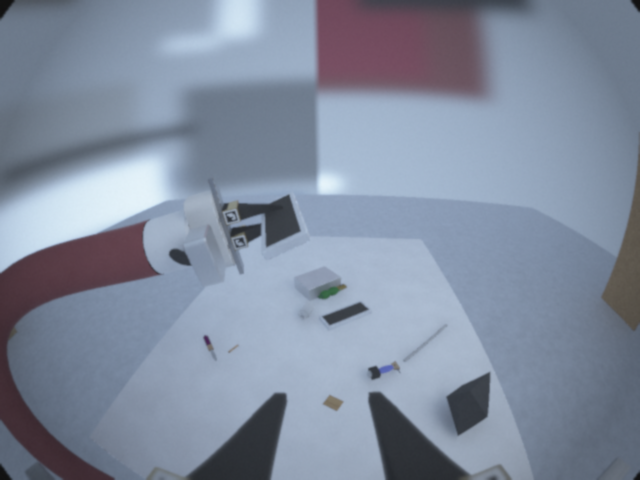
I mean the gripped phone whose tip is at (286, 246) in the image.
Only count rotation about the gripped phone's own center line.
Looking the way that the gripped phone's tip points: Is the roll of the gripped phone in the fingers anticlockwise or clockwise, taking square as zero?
Clockwise
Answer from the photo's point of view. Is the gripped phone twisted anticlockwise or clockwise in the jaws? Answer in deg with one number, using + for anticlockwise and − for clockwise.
+14.1
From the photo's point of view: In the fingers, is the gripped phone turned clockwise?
No
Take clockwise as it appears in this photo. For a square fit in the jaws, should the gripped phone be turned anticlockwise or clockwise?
Clockwise
